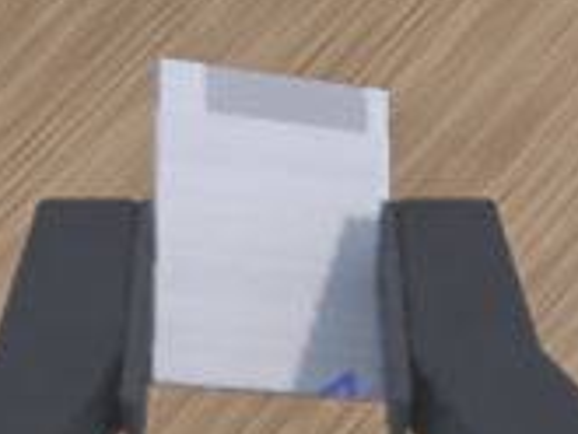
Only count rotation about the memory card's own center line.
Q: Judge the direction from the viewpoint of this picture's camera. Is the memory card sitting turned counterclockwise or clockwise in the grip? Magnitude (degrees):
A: Clockwise, 20.7°
